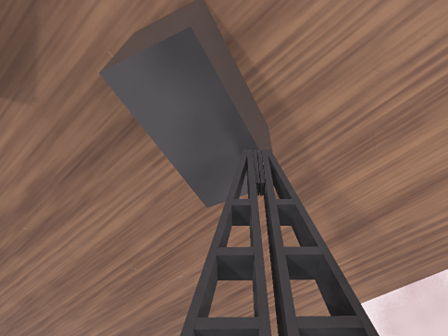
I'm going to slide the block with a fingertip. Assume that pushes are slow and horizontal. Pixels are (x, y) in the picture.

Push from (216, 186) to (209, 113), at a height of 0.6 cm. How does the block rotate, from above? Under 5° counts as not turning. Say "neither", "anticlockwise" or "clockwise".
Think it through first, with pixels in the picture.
In the picture, it goes mostly up.
The center of mass is at (204, 106). Projected to the push's height, it's at (207, 89).
The push's line passes through the center of mass.
Pushing up, through the center of mass, slides it with almost no turn.
Answer: neither
